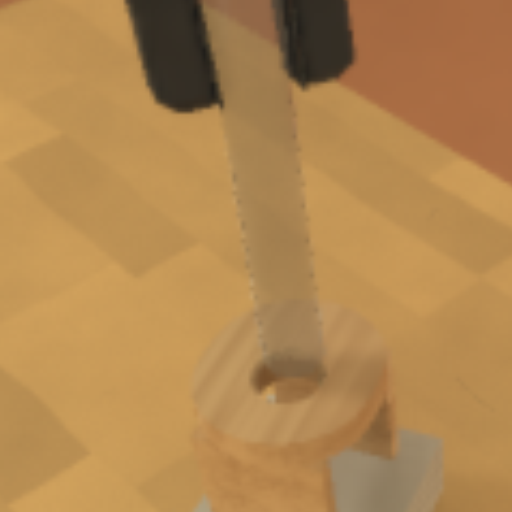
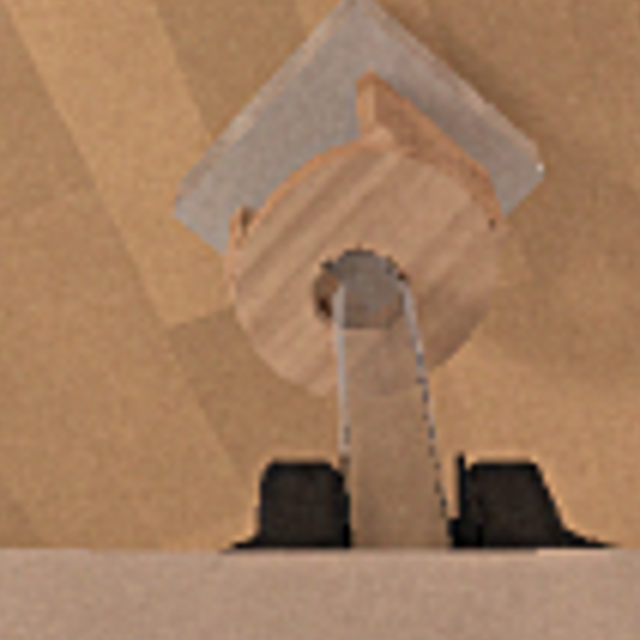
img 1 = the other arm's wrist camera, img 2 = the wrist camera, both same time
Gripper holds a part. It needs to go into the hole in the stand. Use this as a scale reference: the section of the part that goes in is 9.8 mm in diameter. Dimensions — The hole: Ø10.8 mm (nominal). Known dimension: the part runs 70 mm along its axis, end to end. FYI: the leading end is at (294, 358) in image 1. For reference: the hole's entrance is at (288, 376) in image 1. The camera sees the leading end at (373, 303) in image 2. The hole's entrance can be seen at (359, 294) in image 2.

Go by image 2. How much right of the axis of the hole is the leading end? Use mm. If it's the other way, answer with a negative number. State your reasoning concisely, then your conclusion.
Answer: Leading end at (373, 303), hole at (359, 294)
Gap along the axis ≈ 3.2 mm
Pushed straight in, it lands at (372, 292)
Its miss has a component of 12.7 px right
Scale that way ≈ 7.99 px/mm
Offset = 12.7 / 7.99 = 1.6 mm
So: 1.6
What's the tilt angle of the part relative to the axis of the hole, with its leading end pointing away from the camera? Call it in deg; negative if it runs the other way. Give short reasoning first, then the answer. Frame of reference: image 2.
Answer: Leading end at (373, 303)
50 mm back along its center line: (400, 532)
If it were straight, that would be at (393, 532)
The difference has a component of 0.4 px farther from the camera
At about 9.07 px/mm, that's 0.4 / 9.07 = 0.0 mm
Its back end leans asin(0.0 / 50) = 0° that way
So: 0
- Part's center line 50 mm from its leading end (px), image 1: (250, 63)
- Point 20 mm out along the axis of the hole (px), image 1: (270, 278)
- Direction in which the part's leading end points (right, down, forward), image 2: [-0.01, -0.45, 0.89]
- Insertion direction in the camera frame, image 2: [0.00, -0.45, 0.89]
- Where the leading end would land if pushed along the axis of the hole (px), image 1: (297, 372)
